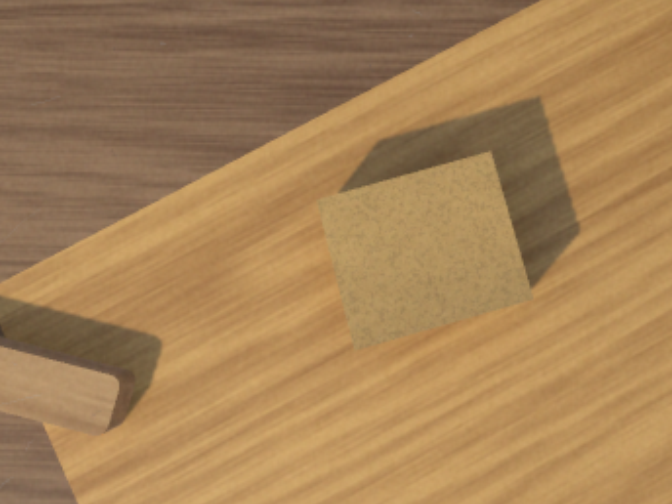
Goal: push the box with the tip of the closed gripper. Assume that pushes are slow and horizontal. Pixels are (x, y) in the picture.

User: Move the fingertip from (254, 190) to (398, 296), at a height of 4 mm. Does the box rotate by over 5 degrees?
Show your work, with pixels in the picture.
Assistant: In the picture, it goes mostly right.
The center of mass is at (425, 249).
The push's line passes below the center of mass.
Pushing right, below the center of mass, turns it counterclockwise.
Answer: Yes.
